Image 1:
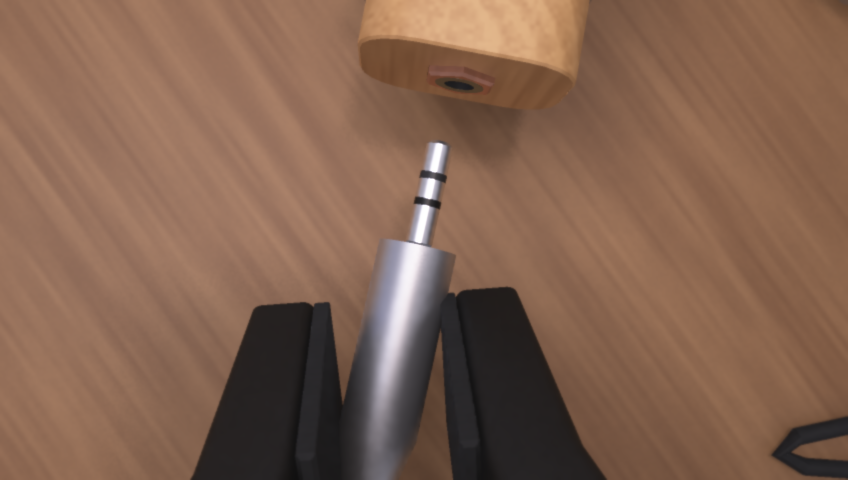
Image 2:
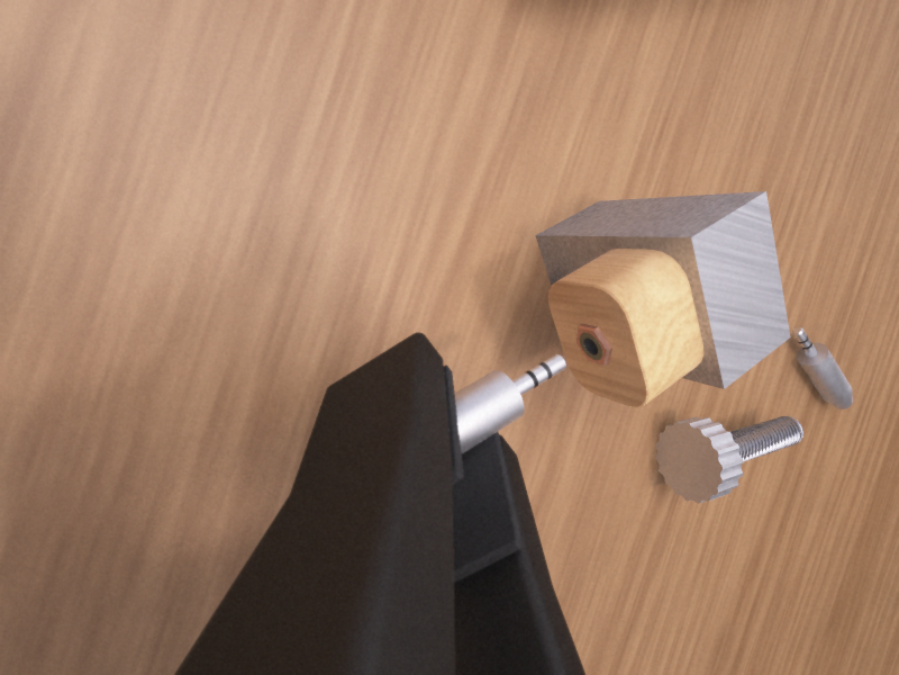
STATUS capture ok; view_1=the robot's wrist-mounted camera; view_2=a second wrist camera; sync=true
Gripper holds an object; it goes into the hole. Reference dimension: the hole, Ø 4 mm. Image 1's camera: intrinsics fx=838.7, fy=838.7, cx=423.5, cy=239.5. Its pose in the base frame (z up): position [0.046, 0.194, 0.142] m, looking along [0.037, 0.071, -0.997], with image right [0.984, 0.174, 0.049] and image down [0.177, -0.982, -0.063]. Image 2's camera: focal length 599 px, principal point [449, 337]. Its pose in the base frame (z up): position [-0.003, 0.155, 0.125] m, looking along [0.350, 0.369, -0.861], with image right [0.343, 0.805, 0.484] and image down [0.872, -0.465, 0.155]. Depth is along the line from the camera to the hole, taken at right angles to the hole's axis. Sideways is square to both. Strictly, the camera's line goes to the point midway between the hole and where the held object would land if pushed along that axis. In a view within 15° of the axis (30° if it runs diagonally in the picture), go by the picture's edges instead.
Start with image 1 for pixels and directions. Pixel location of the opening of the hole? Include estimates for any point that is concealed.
[459, 85]
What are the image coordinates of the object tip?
[440, 142]
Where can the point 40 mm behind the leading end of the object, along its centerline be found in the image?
[374, 446]
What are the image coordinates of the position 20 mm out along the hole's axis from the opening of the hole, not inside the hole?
[432, 234]
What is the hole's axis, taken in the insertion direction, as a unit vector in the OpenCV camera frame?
[0.17, -0.98, 0.07]
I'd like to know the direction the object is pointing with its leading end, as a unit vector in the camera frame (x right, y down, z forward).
[0.21, -0.97, 0.07]
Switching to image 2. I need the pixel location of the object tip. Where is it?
[561, 360]
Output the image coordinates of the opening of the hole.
[590, 346]
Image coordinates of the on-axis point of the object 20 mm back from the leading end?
[481, 408]
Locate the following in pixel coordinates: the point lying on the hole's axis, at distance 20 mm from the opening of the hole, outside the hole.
[516, 395]
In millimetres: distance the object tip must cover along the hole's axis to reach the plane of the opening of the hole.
8.0 mm
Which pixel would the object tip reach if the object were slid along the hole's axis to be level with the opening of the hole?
[590, 342]
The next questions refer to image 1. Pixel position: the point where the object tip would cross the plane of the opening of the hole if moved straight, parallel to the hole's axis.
[451, 83]
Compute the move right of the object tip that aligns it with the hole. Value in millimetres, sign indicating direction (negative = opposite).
1.1
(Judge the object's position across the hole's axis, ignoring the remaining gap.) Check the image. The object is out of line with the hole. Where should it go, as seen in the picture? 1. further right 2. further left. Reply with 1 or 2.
1
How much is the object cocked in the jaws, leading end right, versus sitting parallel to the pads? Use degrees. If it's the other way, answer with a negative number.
16.5
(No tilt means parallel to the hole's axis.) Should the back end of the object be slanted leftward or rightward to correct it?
It should be slanted rightward.
